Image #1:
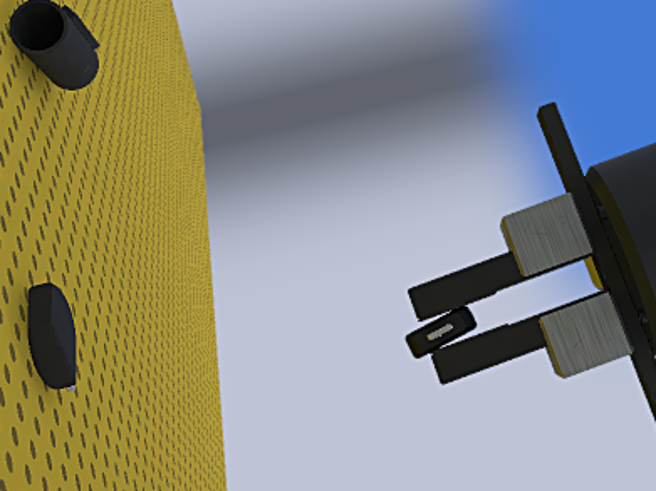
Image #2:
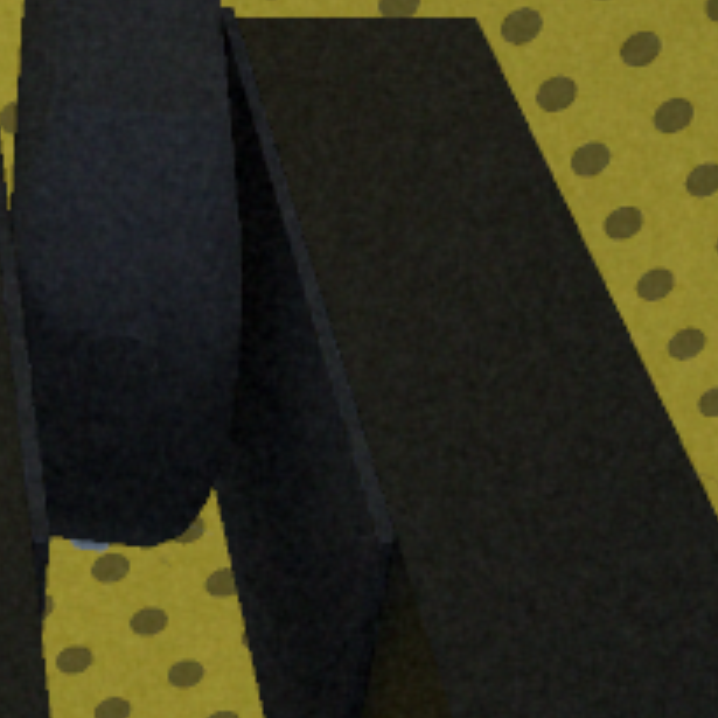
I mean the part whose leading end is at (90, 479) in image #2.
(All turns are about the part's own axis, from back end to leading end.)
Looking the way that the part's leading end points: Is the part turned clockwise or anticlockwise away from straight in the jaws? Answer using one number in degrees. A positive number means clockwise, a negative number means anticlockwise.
8
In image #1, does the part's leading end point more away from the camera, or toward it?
toward
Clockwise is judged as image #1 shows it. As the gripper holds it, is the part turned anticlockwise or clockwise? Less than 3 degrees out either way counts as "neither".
anticlockwise
